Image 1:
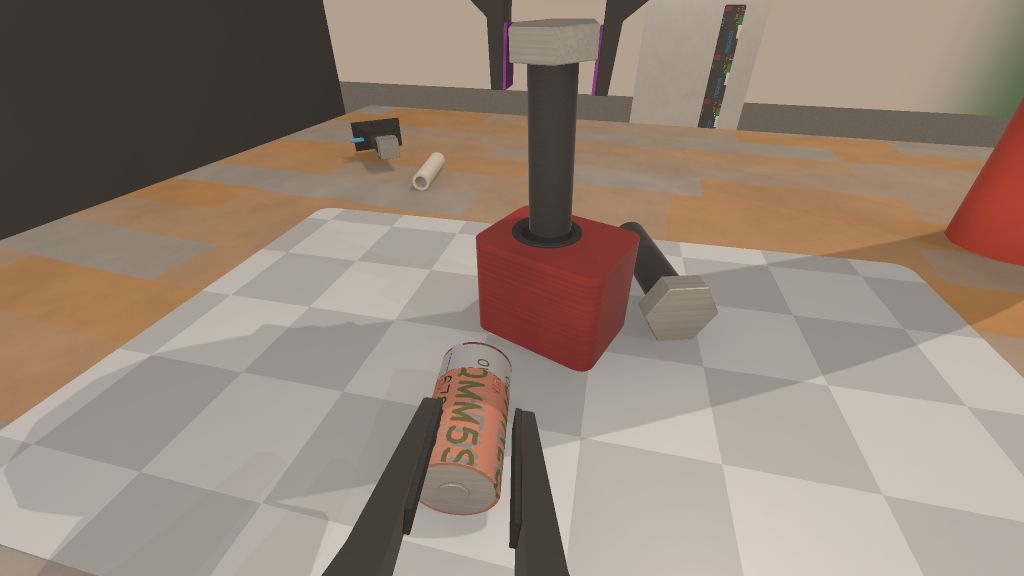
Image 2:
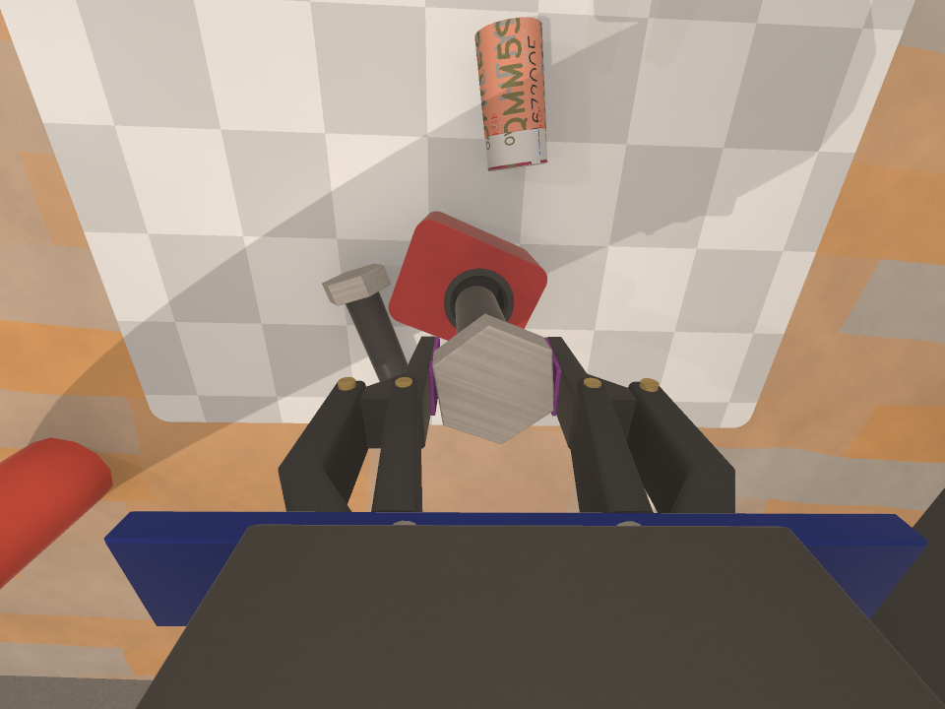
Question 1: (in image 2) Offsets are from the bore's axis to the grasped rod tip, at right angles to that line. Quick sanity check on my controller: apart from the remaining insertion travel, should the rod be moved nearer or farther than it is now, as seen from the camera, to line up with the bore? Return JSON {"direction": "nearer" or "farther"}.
{"direction": "nearer"}

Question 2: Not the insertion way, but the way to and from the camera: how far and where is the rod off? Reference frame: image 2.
0.9 mm too far from the camera

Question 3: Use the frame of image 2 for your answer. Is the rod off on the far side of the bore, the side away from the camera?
Yes

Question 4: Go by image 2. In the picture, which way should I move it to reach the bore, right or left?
right

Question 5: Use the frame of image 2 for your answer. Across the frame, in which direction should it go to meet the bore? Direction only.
right

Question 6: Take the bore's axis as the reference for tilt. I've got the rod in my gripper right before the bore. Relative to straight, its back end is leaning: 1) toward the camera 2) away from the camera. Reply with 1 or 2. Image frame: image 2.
1

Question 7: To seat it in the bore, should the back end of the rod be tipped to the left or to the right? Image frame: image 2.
left

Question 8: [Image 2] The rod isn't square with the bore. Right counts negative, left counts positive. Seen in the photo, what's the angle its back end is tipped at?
-2°

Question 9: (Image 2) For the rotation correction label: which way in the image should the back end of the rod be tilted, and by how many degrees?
Left, 2°
